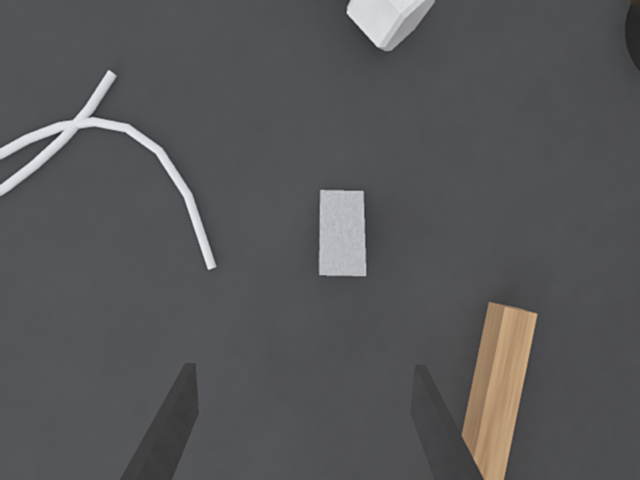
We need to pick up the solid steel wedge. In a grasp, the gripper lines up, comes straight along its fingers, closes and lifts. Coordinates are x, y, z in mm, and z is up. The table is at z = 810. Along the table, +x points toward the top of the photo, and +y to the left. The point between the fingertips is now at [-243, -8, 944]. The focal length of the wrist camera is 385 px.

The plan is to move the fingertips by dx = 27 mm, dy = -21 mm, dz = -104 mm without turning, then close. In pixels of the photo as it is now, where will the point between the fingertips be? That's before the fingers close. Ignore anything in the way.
[339, 280]

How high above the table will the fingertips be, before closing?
30 mm

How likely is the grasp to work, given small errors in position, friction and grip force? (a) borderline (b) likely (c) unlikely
c

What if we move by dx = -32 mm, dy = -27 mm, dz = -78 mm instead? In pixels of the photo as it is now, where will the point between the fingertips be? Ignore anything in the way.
[355, 391]

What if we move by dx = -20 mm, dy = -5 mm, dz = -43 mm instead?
[317, 396]

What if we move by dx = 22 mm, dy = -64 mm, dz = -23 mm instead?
[459, 311]

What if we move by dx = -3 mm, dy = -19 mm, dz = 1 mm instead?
[361, 396]

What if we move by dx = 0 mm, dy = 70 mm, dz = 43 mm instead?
[5, 460]

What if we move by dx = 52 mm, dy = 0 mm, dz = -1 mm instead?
[305, 238]
